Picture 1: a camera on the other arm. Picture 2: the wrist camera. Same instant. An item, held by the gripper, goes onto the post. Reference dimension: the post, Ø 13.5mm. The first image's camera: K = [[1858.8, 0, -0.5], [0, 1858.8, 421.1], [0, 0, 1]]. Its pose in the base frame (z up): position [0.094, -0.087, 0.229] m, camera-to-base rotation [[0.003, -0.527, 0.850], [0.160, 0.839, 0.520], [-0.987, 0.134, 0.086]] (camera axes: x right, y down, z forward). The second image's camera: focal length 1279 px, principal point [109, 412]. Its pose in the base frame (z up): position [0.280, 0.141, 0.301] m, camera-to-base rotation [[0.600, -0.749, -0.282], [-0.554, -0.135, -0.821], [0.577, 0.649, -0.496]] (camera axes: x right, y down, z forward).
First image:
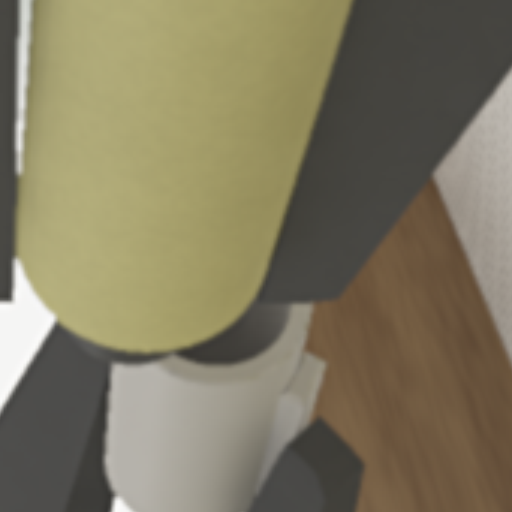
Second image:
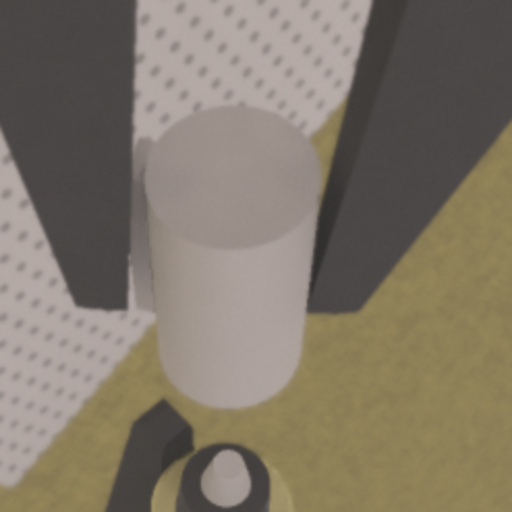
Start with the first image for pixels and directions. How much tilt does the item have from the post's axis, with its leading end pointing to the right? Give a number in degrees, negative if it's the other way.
-3
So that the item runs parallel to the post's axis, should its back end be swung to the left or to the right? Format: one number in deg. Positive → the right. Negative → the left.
-3
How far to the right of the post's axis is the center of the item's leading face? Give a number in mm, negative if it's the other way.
7
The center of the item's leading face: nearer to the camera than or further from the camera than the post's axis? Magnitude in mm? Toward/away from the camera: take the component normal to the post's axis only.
further, 11 mm
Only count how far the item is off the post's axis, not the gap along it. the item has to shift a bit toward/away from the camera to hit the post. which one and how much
toward, 11 mm
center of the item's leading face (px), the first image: [214, 298]
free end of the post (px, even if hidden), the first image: [122, 338]
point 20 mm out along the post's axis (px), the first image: [104, 431]
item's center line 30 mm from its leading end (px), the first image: [191, 434]
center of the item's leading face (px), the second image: [229, 346]
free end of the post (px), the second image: [228, 464]
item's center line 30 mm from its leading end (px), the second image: [231, 211]
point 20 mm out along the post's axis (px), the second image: [237, 399]
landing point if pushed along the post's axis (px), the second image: [225, 374]
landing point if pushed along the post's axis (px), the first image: [227, 254]
